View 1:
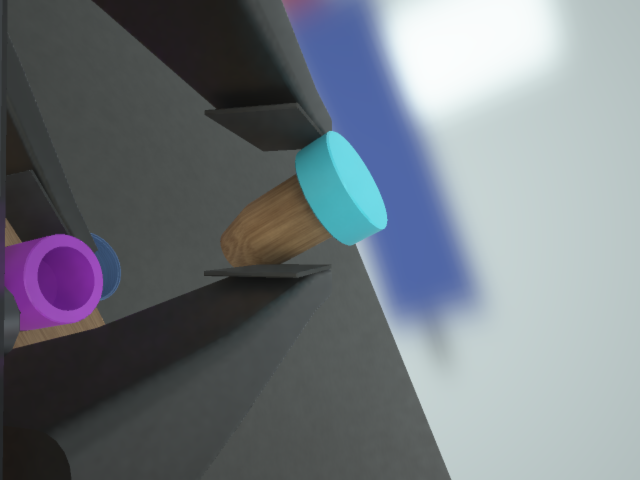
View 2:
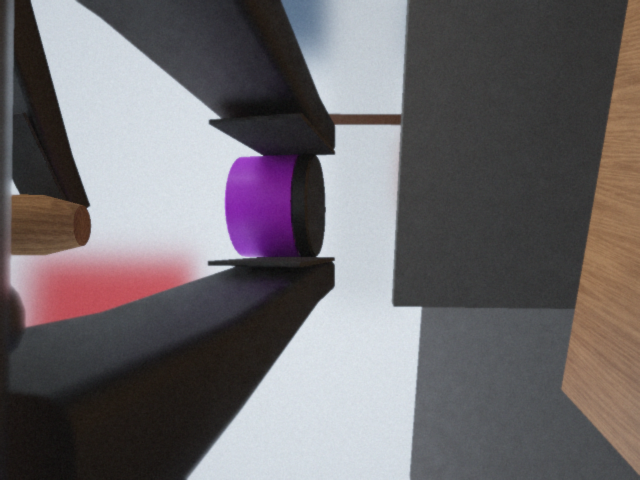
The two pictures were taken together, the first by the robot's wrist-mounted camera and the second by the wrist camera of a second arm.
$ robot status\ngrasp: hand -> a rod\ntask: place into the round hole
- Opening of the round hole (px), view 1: (68, 278)
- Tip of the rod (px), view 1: (236, 250)
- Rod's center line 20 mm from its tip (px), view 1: (282, 224)
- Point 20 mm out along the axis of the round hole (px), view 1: (112, 269)
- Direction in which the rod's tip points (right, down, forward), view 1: [-0.81, 0.44, 0.39]
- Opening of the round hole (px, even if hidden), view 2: (244, 207)
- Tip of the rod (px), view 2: (82, 225)
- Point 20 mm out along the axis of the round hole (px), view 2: (188, 207)
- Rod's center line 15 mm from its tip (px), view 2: (39, 225)
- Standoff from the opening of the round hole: 65.4 mm
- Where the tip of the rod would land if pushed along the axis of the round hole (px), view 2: (249, 224)
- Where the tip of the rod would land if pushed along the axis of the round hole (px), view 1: (85, 280)
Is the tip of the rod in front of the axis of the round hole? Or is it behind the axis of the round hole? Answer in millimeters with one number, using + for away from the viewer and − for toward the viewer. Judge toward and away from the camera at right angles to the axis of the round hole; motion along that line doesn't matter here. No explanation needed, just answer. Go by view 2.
4.7
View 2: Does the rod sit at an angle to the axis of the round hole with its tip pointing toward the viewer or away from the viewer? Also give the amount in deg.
18 degrees away
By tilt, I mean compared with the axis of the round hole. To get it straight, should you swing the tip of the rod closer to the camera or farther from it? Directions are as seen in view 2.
closer
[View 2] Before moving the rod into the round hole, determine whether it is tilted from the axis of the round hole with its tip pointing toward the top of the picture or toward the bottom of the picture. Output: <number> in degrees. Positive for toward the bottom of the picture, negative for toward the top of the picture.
1
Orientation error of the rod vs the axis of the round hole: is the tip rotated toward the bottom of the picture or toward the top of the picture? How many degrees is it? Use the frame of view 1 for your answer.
16 degrees down
